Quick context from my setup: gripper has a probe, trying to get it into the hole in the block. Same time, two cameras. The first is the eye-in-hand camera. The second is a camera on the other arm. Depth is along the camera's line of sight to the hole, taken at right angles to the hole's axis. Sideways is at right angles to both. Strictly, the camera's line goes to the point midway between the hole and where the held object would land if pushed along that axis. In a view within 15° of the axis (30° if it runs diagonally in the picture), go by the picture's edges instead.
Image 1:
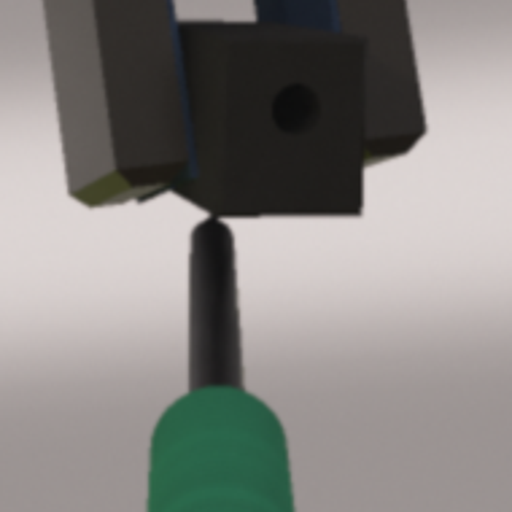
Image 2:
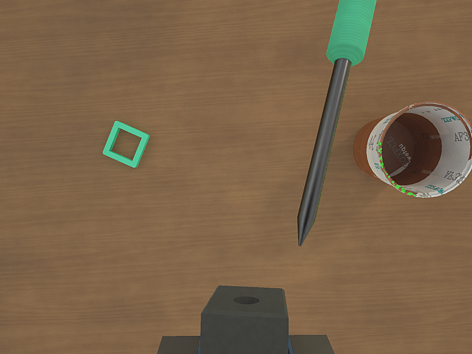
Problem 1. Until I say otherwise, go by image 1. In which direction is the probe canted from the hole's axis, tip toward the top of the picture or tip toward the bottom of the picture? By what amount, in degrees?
15 deg up
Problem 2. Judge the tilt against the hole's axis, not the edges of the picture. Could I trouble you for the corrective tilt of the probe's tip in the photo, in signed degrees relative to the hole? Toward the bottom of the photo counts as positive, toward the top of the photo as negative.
+15°
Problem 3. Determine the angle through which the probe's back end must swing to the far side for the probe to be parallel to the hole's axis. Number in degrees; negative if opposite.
9
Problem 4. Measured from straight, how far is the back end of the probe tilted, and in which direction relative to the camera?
9°, toward the camera
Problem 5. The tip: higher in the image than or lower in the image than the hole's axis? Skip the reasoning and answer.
lower
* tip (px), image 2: [299, 246]
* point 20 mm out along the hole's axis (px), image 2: [248, 169]
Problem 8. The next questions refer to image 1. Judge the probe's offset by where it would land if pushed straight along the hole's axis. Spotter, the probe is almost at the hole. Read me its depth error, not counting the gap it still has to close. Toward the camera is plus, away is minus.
+5 mm
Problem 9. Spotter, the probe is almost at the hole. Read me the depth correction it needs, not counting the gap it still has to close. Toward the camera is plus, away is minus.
-5 mm
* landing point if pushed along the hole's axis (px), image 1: [186, 204]
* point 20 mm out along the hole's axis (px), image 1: [385, 136]
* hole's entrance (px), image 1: [296, 109]
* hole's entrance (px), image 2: [246, 300]
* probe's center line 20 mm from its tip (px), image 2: [324, 139]
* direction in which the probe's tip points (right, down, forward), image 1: [0.00, -0.20, 0.98]
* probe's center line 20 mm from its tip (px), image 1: [214, 321]
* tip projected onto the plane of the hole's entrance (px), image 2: [299, 290]
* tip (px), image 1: [211, 218]
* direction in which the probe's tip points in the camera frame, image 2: [-0.27, 0.94, -0.21]
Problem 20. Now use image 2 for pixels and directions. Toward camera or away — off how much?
7 mm away from the camera.
